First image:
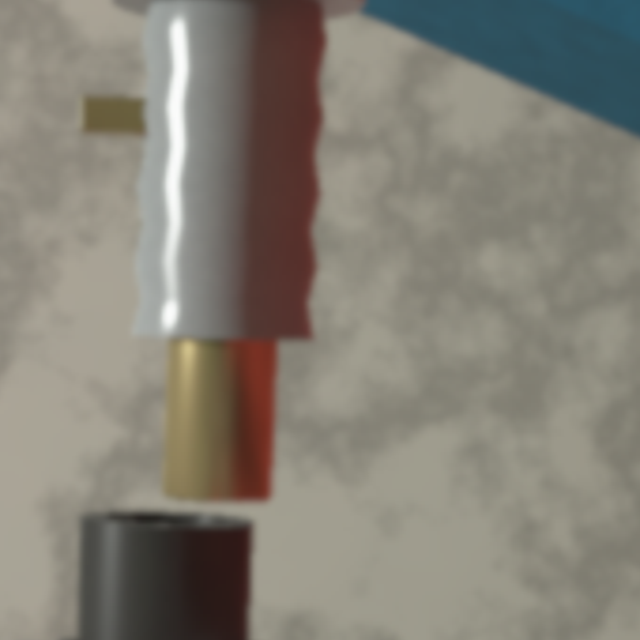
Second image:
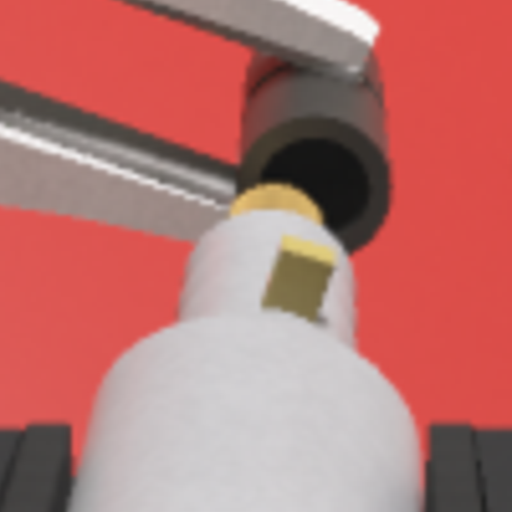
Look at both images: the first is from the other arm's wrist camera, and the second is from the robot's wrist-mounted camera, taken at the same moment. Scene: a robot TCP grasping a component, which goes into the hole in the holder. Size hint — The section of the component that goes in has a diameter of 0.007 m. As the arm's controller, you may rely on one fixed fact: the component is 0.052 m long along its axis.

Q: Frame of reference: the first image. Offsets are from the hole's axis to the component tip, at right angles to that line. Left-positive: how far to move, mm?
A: 3.1 mm

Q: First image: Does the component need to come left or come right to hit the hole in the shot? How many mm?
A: Left, 3.1 mm

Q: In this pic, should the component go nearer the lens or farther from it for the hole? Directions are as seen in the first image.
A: Farther

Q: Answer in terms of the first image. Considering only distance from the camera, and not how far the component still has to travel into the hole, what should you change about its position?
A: Move it farther from the camera
